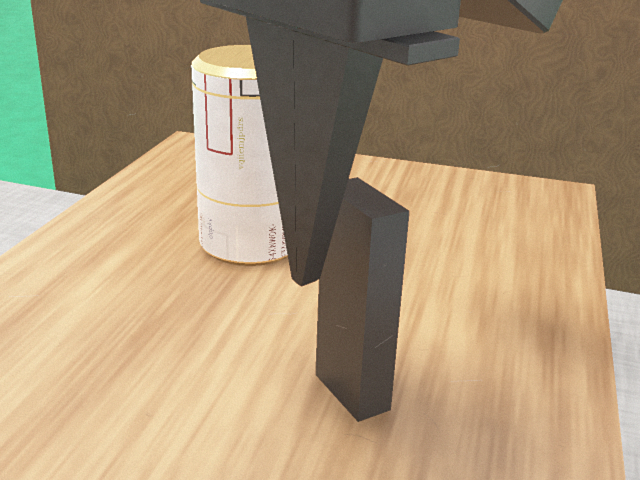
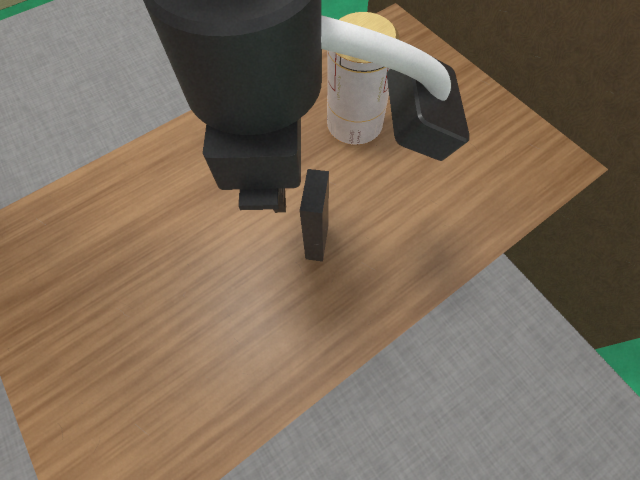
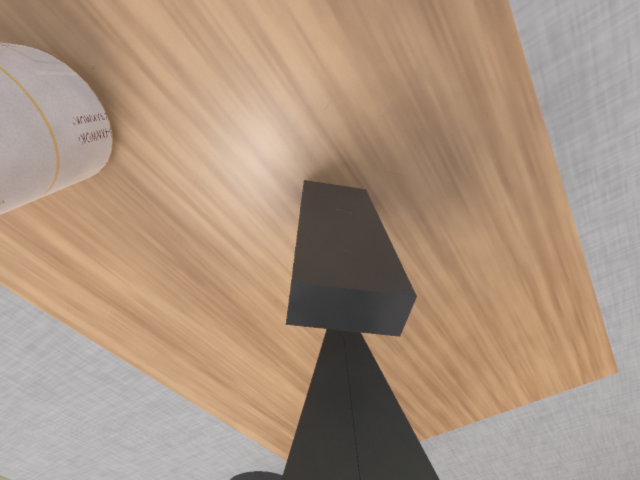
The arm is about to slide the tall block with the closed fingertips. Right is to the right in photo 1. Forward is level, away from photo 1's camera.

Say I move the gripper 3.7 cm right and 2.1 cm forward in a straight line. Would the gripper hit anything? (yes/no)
yes
